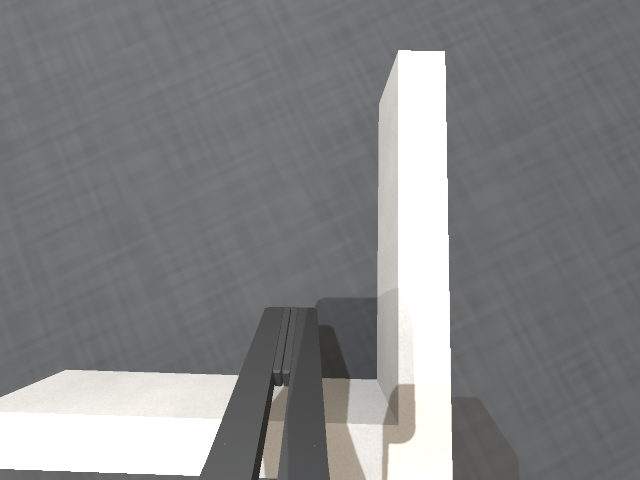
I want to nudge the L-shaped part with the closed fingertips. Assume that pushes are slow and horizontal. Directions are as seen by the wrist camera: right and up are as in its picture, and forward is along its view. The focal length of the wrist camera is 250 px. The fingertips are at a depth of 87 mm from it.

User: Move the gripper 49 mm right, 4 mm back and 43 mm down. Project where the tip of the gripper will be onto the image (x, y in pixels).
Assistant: [438, 446]

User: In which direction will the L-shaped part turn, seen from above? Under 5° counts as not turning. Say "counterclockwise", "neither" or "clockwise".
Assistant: neither

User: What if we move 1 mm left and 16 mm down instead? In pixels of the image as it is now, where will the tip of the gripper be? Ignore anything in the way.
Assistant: [288, 357]

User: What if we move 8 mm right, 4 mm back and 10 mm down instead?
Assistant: [315, 346]
